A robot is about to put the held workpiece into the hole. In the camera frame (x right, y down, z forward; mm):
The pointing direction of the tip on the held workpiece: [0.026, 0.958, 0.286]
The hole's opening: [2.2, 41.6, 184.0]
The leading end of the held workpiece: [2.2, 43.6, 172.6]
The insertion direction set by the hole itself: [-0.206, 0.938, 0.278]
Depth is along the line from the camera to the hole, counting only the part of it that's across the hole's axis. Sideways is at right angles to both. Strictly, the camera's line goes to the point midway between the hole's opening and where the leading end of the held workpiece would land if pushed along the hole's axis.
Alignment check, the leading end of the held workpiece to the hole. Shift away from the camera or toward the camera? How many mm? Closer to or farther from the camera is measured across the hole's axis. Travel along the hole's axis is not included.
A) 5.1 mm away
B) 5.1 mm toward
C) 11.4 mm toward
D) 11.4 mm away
D
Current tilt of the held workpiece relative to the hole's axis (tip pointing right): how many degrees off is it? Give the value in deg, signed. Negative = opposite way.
+13
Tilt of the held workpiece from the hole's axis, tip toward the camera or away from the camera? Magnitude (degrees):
away, 2°
